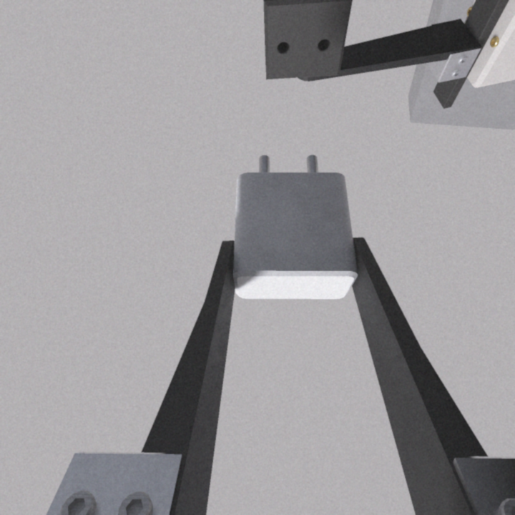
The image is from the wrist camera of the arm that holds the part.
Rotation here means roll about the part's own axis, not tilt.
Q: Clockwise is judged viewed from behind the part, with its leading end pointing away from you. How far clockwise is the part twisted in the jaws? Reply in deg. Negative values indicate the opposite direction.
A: 3
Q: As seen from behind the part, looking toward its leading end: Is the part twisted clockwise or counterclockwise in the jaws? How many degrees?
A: 3° clockwise
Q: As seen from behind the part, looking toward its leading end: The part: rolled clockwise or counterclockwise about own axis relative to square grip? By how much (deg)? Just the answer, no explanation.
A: 3° clockwise
